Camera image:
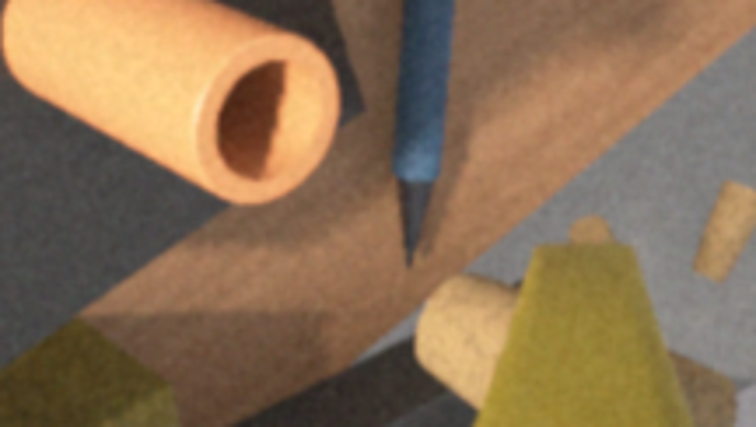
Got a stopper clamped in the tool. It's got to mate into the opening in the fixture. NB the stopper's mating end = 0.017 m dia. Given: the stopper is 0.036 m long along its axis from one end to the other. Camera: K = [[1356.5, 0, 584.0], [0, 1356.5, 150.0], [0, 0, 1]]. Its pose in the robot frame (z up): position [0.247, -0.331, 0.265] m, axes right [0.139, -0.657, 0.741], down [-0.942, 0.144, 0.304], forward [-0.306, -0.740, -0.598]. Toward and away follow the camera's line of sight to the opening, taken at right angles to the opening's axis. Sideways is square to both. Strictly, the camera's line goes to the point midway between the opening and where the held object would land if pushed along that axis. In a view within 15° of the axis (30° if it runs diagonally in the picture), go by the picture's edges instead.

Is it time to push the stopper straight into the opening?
Not yet. Shift the stopper 11.9 mm up in the image and 9.8 mm closer to the camera. Then guide it straight in.
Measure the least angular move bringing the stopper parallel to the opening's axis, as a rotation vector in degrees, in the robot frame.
[0, 0, 0]
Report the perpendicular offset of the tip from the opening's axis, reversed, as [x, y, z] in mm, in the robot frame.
[15.2, 2.3, 0.0]
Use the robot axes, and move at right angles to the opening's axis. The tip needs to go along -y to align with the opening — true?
No
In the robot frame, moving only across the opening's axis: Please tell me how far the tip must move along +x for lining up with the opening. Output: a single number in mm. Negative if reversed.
15.2
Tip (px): (455, 322)
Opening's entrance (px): (269, 120)
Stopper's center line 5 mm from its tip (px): (484, 337)
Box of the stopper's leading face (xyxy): [415, 271, 493, 371]
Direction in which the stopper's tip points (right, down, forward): [-0.75, -0.30, 0.59]
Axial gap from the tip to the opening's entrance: 36.5 mm
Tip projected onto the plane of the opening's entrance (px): (276, 222)
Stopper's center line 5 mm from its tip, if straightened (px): (484, 337)
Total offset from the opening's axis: 15.4 mm
